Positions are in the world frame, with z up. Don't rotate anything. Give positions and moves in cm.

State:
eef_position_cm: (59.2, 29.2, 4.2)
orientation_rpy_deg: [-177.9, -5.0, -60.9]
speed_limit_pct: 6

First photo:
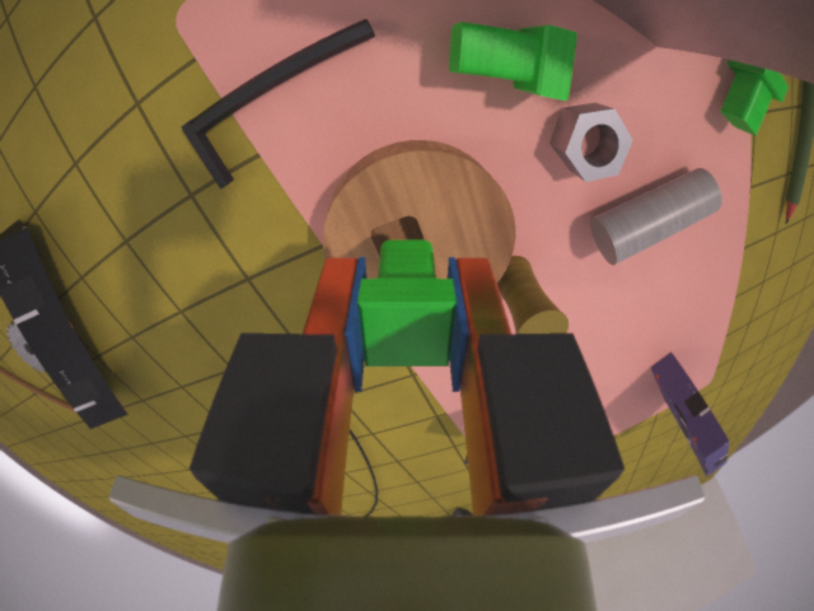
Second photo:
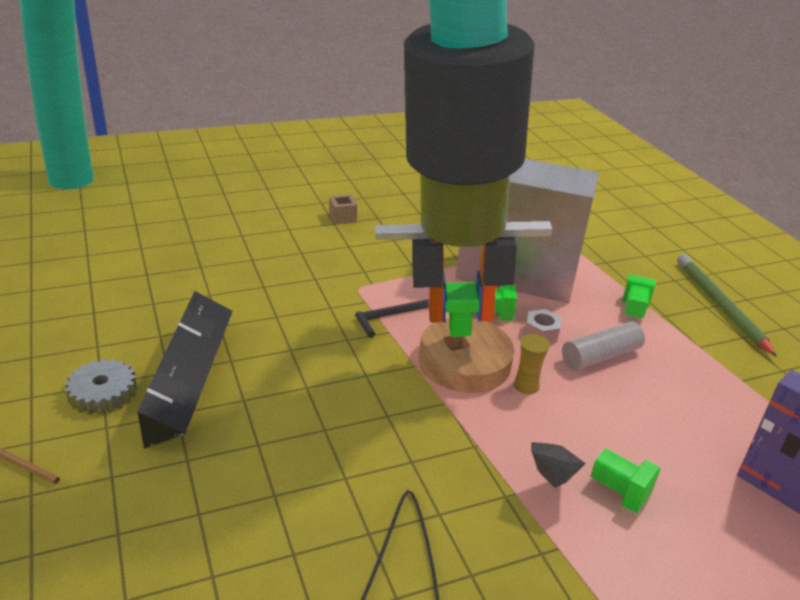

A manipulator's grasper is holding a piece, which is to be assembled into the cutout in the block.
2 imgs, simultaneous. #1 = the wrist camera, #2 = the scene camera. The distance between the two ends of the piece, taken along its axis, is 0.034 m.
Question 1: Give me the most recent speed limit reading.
6%
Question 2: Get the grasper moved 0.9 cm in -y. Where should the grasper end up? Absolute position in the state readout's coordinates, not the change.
(59.2, 28.3, 4.2)
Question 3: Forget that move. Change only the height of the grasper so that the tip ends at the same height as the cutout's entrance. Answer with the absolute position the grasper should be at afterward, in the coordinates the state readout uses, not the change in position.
(59.2, 29.2, 3.0)
